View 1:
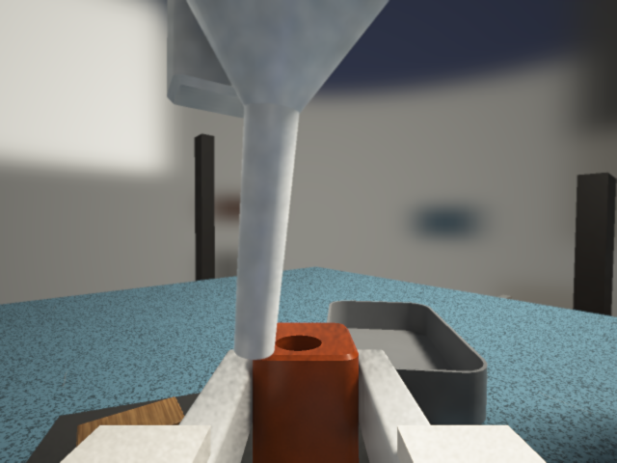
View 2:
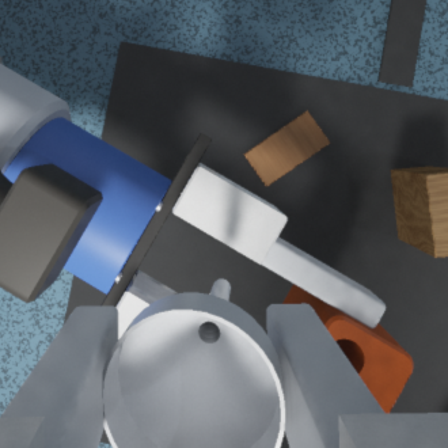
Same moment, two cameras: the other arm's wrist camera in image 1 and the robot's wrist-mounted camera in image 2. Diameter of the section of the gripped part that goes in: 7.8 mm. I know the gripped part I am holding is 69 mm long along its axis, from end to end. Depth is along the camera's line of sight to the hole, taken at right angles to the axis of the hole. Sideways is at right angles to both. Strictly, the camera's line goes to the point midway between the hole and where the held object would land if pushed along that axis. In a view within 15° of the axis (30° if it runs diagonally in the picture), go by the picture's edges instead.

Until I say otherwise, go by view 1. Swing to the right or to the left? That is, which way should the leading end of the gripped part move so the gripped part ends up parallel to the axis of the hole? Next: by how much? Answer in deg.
5 degrees right
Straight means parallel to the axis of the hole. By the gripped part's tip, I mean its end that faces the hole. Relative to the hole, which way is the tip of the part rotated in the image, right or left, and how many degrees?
Left, 5 degrees
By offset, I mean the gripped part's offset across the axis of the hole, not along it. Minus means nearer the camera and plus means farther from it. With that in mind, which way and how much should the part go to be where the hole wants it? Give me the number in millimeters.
+60.3 mm
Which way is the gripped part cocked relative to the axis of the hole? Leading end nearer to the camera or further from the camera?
Further
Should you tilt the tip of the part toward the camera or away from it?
toward
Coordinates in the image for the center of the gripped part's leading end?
(254, 349)
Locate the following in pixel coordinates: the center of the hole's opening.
(298, 342)
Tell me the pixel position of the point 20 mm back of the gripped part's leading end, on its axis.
(263, 222)
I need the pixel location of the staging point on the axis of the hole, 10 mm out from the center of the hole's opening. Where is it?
(298, 313)
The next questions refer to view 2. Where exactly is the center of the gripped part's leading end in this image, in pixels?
(221, 287)
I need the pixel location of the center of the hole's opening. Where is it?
(344, 359)
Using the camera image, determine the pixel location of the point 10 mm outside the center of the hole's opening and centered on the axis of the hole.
(353, 372)
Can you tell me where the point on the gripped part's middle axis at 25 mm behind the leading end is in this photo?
(213, 316)
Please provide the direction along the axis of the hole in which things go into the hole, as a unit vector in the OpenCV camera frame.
[0.01, 0.03, 1.00]
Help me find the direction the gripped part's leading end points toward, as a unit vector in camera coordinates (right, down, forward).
[0.17, 0.02, 0.99]
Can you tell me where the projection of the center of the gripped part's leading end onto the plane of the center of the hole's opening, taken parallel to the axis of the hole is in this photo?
(218, 271)
